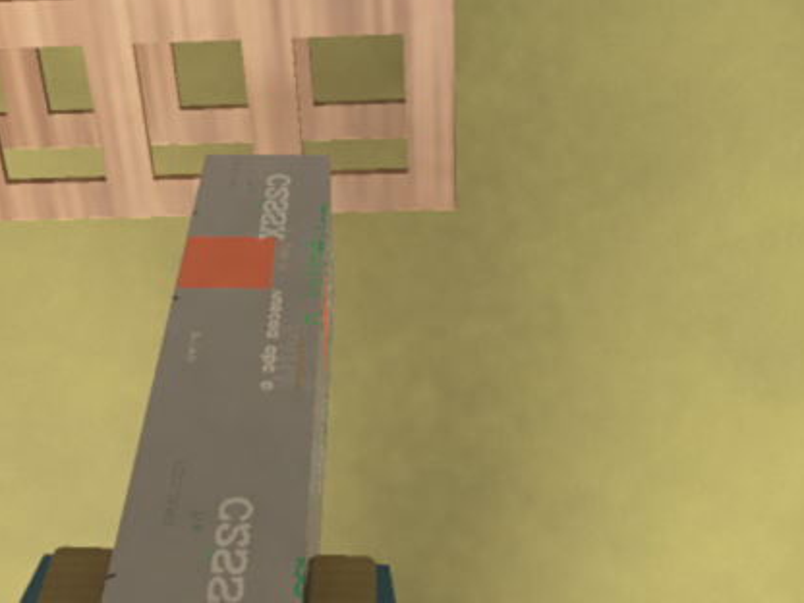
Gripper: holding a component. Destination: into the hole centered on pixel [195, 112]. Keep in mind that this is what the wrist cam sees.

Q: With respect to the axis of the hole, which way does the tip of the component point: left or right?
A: left

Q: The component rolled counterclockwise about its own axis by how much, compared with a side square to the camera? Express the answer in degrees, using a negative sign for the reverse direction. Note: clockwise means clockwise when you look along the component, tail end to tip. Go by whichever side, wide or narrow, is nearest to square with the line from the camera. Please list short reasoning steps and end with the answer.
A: Across its tip, its midline runs from [217, 222] to [328, 223]
Square to the camera, that would run from [217, 216] to [328, 229]
So it's rolled about 8° counterclockwise
=> 8

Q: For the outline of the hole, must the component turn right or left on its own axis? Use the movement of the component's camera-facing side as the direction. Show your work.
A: Across its tip, its midline runs from [217, 222] to [328, 223]
Matched to the hole, that would run from [217, 224] to [328, 221]
So it's rolled about 3° right
=> left

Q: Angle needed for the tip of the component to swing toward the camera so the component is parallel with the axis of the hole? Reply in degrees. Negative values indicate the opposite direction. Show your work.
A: If it were straight, the component would be seen about 36° from end-on
It's seen about 41° from end-on
Its tail end leans 41 - 36 = 5° away from the camera, so its tip points toward the camera
=> -5
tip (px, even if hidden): [272, 223]
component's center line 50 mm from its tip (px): [233, 520]
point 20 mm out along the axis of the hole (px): [174, 173]
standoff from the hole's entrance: 27.6 mm
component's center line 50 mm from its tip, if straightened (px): [226, 488]
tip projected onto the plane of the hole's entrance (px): [288, 132]
